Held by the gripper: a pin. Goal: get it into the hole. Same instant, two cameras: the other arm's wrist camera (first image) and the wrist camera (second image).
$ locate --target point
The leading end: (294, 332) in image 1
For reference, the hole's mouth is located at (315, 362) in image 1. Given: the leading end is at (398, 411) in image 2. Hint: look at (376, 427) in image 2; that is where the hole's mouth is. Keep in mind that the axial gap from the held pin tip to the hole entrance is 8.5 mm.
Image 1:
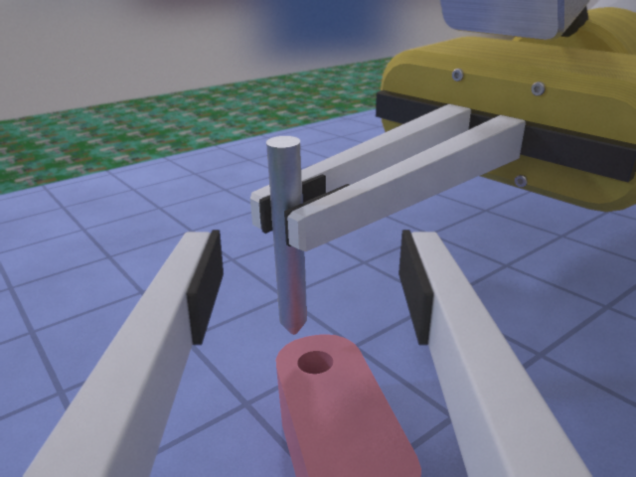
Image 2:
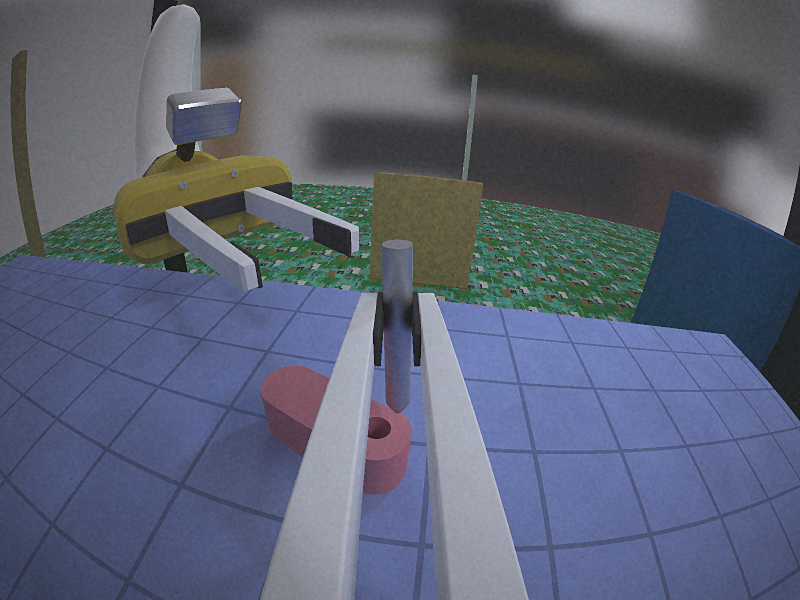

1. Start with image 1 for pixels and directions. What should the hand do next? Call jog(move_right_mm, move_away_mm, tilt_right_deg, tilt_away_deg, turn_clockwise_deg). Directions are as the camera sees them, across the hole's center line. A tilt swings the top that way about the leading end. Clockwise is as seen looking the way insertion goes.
jog(6.1, -5.2, -1, 4, 0)
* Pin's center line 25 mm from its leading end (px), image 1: (290, 266)
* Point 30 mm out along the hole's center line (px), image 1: (310, 281)
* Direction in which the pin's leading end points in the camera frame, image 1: [0.02, 0.86, 0.50]
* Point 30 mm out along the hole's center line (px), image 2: (378, 368)
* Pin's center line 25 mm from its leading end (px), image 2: (397, 357)
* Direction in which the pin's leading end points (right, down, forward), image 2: [0.00, 0.90, 0.44]
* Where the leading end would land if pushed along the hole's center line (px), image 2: (396, 426)
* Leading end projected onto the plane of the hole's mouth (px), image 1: (295, 353)

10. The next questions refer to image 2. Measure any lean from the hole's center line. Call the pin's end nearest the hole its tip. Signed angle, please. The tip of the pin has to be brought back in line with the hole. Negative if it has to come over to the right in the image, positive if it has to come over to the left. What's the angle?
4°

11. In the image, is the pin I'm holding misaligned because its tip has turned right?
Yes
